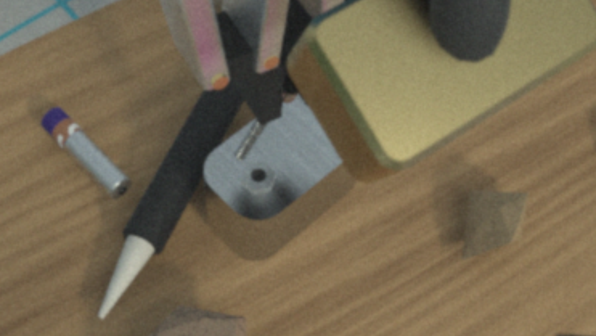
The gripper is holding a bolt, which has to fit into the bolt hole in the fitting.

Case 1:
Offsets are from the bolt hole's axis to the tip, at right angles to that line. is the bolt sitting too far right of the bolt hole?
no
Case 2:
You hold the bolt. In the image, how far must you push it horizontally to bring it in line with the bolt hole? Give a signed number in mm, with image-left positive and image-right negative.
-7 mm
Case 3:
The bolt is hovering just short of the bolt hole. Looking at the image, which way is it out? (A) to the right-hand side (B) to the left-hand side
B
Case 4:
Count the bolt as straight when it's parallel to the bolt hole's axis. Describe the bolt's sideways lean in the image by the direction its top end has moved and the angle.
Right, 24°
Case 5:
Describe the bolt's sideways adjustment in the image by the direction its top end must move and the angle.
Left, 24°
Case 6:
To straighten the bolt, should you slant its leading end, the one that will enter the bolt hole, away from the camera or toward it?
away
